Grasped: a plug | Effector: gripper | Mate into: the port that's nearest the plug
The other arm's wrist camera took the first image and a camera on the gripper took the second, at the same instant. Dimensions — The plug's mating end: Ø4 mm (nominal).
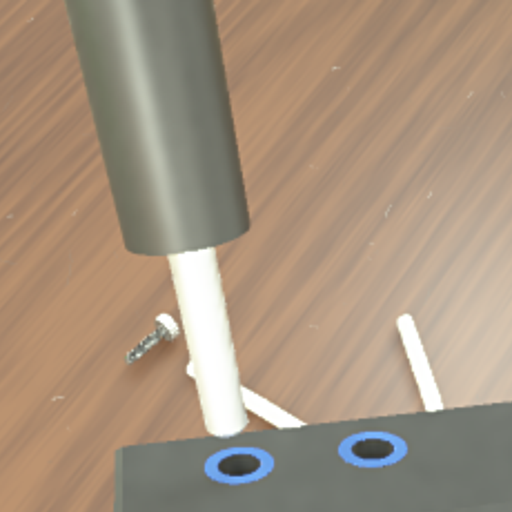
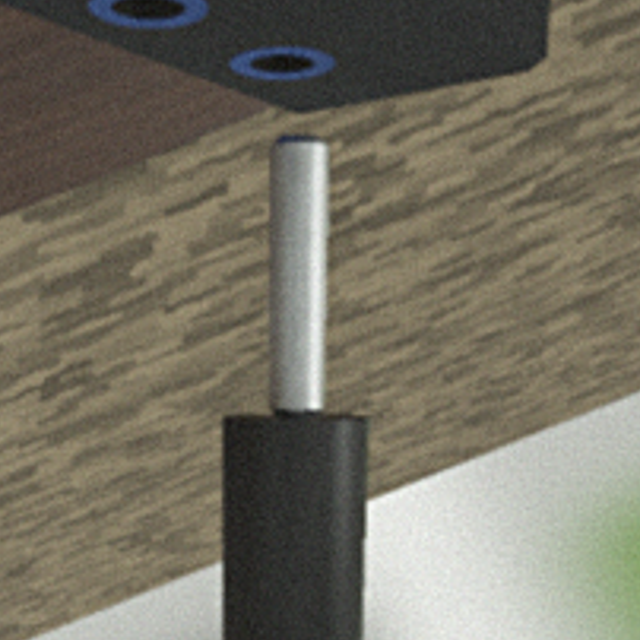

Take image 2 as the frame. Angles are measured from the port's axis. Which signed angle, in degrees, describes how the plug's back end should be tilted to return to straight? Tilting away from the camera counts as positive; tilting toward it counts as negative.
-5°
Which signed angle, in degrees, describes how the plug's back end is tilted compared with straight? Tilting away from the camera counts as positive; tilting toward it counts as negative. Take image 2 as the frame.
+5°
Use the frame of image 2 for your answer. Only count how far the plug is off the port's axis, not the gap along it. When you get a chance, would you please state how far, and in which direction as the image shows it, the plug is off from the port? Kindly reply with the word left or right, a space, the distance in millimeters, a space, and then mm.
right 1.2 mm
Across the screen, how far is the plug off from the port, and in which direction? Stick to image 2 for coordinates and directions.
1.2 mm to the right
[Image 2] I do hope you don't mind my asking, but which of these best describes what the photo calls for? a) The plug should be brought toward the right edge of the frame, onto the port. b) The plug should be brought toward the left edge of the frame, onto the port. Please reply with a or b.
b
